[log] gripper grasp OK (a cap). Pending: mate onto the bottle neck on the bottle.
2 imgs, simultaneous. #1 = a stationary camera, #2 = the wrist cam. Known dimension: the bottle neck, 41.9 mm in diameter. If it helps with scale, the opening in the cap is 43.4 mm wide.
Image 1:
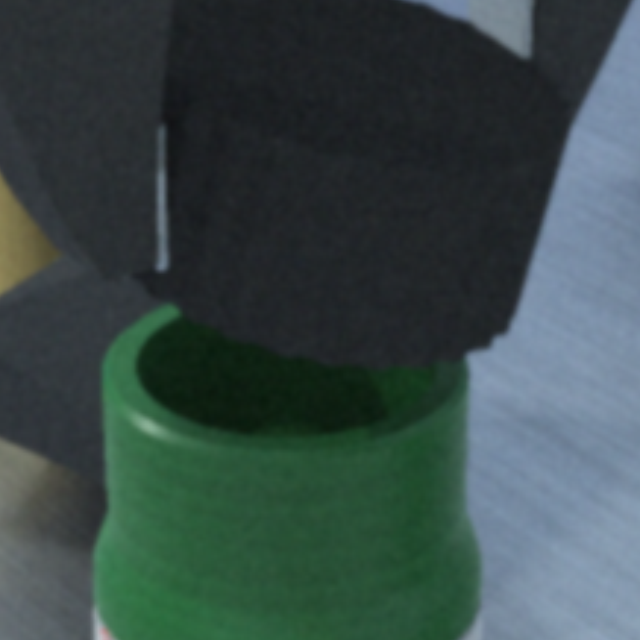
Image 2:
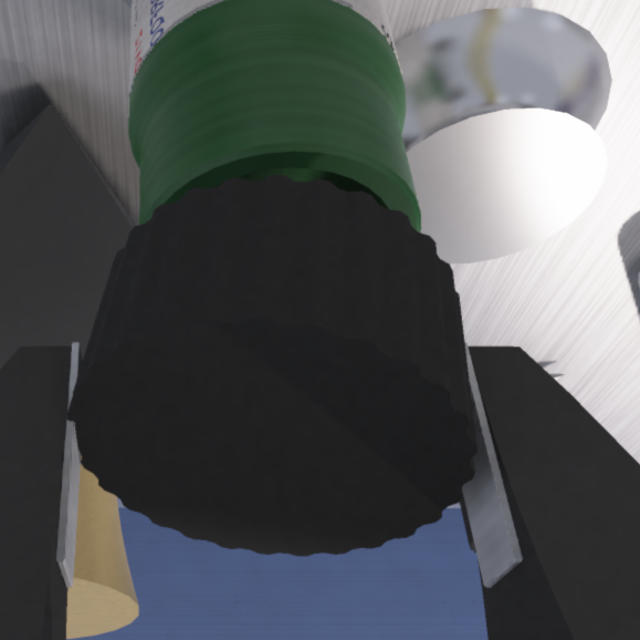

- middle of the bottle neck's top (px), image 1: [286, 362]
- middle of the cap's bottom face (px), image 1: [310, 257]
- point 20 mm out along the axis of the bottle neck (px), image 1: [284, 201]
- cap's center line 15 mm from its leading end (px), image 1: [340, 136]
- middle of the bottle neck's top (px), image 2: [278, 251]
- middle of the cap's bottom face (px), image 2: [276, 316]
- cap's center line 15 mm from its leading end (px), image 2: [268, 402]
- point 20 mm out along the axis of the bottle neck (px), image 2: [290, 365]
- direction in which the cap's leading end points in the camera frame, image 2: [0.17, -0.72, 0.67]
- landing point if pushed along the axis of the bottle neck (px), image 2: [269, 240]
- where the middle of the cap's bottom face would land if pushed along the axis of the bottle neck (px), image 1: [310, 366]

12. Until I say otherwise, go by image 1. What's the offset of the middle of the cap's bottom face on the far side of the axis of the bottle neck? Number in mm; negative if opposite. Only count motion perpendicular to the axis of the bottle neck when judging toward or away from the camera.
-1.0

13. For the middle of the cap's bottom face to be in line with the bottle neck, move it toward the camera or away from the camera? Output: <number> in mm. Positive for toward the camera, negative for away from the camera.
-1.0

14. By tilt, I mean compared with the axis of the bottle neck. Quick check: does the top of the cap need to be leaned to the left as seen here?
Yes.

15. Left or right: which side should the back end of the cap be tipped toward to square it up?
Left

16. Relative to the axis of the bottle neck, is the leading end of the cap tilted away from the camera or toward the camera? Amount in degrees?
away, 1°

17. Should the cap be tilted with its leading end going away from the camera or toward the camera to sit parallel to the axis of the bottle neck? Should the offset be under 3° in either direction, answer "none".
none
